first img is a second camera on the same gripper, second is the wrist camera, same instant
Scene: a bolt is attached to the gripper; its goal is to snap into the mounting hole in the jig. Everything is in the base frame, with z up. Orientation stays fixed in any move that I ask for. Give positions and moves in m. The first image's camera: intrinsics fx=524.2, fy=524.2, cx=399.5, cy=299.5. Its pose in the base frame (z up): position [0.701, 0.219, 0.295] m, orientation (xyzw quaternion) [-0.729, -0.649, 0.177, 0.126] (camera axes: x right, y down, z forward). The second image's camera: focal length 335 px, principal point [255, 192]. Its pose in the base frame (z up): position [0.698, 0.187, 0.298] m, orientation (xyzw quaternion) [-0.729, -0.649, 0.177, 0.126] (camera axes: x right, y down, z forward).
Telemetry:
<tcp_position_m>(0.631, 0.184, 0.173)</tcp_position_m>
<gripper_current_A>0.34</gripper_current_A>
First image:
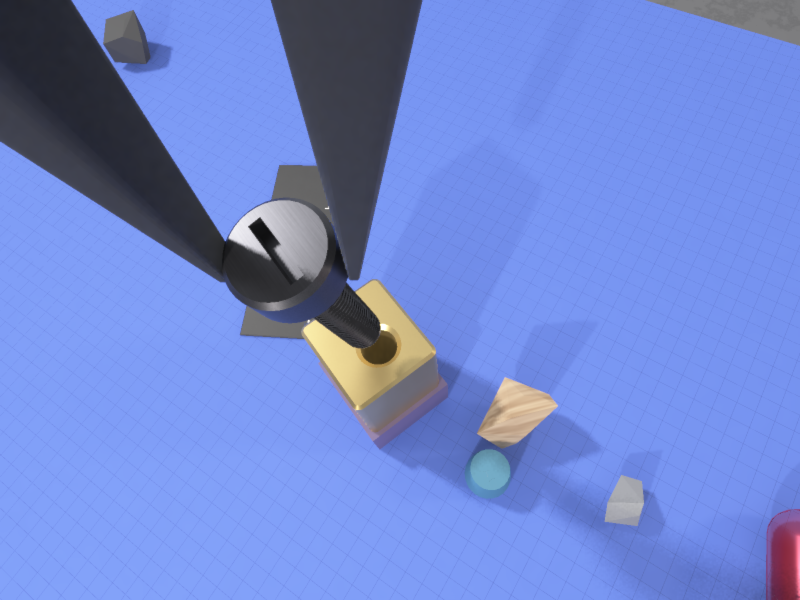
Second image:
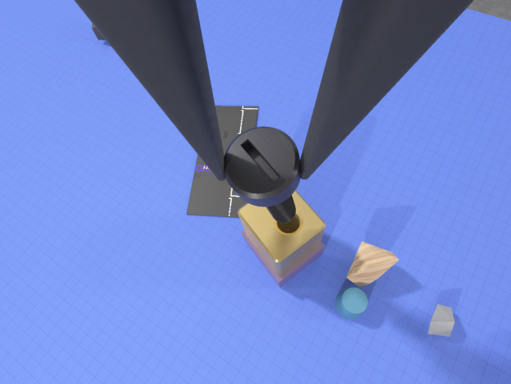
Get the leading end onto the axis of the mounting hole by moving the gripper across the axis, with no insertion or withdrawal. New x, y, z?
(0.629, 0.187, 0.173)
